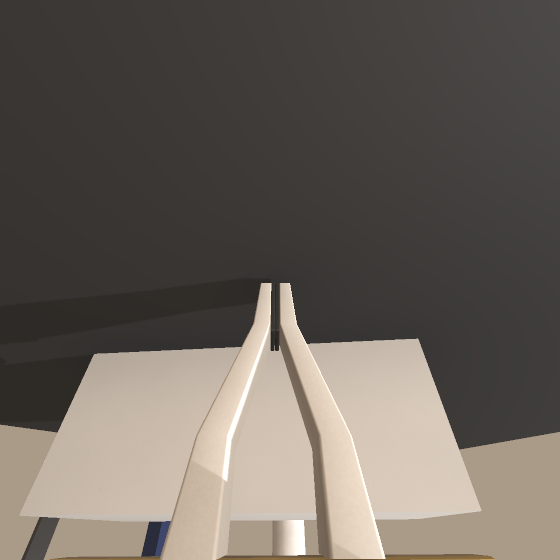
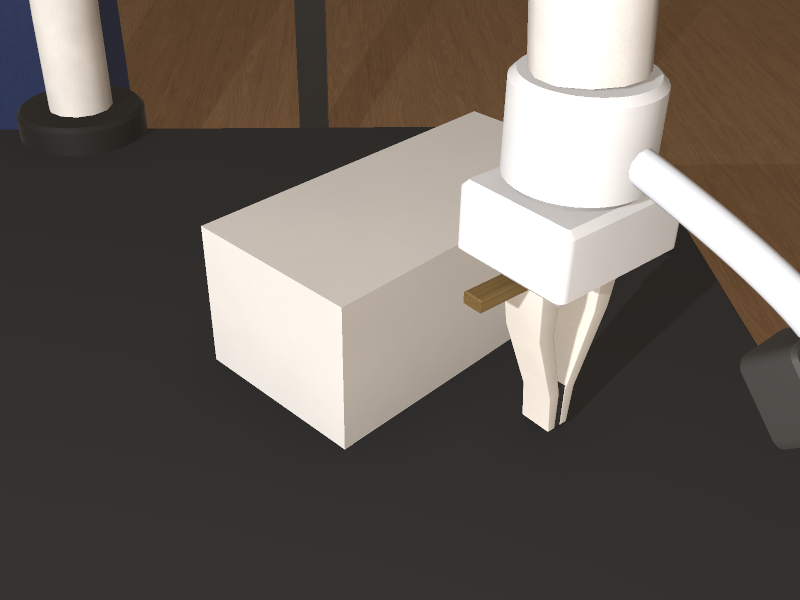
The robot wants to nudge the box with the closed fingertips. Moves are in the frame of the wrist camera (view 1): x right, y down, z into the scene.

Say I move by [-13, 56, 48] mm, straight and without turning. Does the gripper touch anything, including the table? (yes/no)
yes

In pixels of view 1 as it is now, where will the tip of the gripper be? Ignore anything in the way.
[256, 383]

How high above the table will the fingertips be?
14 mm
